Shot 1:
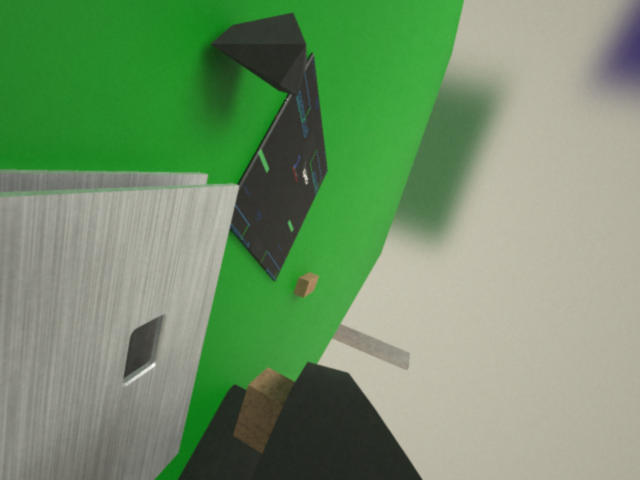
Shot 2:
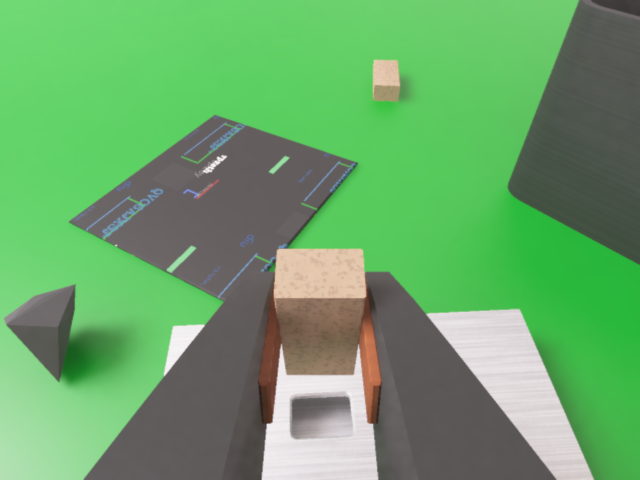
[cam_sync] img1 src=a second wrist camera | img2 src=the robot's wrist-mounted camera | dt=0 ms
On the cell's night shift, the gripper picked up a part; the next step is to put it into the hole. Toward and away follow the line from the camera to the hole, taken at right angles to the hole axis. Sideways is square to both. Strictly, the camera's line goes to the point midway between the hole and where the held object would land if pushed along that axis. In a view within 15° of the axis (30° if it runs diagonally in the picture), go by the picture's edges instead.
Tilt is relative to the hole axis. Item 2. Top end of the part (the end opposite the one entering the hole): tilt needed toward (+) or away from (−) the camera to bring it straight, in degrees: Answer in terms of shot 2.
-5°

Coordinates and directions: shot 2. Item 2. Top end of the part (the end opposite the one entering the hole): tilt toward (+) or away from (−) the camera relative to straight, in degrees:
5°

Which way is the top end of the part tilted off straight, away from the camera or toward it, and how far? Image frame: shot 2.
Toward the camera, 5 degrees

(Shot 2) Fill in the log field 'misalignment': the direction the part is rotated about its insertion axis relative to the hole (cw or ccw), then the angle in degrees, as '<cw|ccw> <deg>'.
cw 3

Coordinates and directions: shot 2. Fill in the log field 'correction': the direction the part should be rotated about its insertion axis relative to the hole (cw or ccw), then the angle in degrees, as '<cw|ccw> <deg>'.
ccw 3
